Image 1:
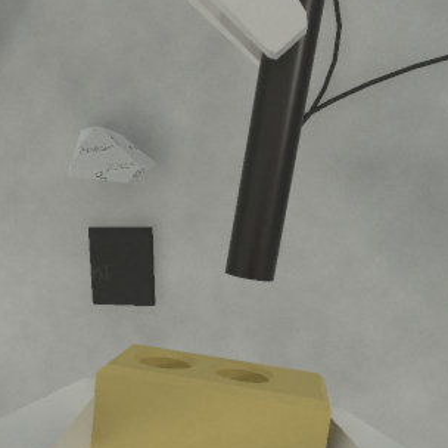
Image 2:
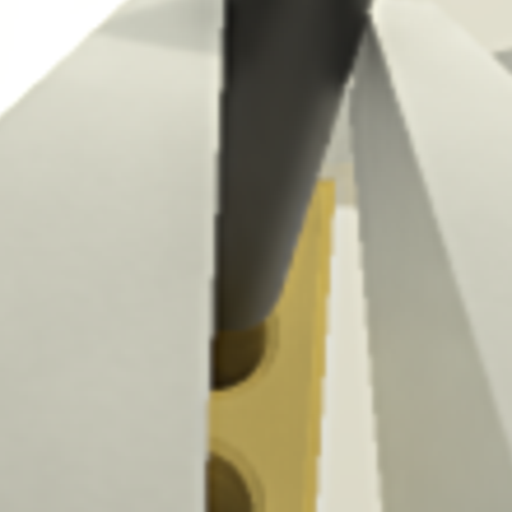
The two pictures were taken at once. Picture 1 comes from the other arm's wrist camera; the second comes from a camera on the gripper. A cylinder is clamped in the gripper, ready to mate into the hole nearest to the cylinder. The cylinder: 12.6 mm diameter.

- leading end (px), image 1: (249,276)
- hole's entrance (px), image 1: (243,372)
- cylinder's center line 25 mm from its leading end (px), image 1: (266,177)
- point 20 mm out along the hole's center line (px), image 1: (253,297)
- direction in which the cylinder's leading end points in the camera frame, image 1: [-0.16, 0.97, 0.16]
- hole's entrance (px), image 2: (213,329)
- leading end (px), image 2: (229,275)
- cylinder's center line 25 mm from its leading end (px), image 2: (251,183)
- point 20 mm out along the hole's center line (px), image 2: (224,275)
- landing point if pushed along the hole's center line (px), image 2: (214,343)
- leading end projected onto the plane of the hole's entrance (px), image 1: (236,371)
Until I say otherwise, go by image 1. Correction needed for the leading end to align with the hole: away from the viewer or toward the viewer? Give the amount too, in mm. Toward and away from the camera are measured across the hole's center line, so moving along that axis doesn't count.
0 mm
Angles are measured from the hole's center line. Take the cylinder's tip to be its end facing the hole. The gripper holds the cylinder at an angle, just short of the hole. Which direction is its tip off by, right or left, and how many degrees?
Left, 2 degrees
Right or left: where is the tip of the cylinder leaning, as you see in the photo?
left
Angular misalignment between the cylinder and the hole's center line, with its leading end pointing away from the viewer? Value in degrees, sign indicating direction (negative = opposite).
1
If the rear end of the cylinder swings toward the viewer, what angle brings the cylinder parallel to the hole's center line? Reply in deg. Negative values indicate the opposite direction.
-1
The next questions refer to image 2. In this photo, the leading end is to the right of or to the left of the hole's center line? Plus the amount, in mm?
0 mm
